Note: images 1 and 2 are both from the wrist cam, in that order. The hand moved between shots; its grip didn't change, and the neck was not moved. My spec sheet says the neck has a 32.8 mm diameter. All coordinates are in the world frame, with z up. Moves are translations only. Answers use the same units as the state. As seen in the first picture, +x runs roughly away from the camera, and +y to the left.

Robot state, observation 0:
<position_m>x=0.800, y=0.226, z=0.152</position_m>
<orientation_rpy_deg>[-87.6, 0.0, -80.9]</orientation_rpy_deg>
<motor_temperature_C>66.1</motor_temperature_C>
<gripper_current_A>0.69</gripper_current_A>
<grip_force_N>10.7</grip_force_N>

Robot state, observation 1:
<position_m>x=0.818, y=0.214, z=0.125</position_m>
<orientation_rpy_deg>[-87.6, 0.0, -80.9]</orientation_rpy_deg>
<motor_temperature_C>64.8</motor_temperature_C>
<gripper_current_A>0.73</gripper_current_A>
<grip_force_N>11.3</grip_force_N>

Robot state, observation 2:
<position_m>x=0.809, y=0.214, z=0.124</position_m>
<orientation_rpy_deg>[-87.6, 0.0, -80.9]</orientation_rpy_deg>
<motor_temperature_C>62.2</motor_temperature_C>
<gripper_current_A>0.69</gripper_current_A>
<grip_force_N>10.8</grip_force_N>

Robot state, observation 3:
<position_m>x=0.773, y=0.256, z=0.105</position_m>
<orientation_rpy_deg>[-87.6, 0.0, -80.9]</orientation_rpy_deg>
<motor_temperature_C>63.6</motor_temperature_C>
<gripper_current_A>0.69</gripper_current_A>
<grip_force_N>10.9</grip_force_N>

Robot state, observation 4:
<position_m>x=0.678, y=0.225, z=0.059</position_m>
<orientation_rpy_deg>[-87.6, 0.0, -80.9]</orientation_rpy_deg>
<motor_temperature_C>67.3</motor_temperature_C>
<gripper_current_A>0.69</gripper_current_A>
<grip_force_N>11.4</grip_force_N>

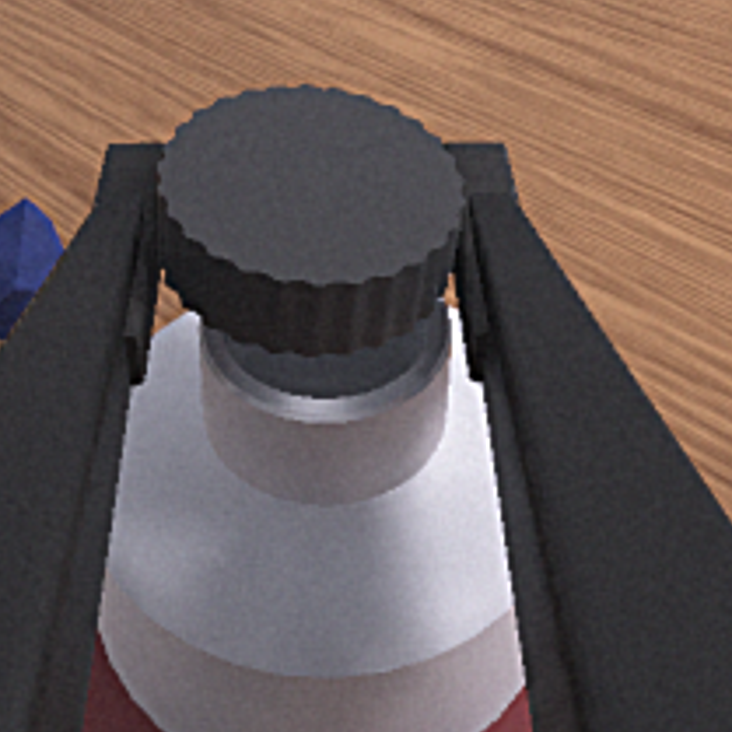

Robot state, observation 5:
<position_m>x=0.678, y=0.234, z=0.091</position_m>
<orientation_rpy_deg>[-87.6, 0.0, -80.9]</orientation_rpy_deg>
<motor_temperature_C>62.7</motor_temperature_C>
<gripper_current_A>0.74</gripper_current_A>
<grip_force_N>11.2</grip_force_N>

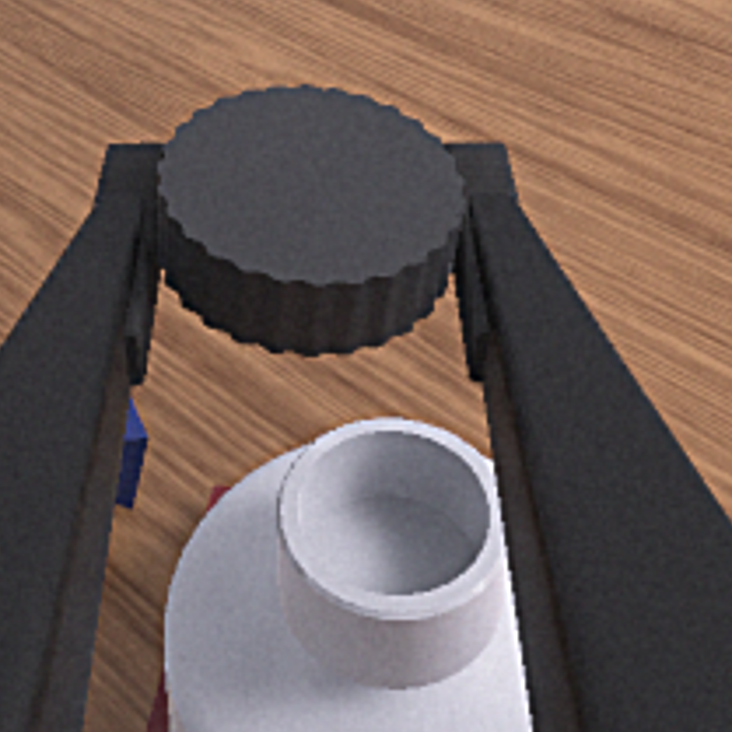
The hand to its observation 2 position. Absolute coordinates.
x=0.809, y=0.214, z=0.124
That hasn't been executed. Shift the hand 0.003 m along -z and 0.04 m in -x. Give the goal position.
x=0.638, y=0.234, z=0.088
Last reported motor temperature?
62.7 C
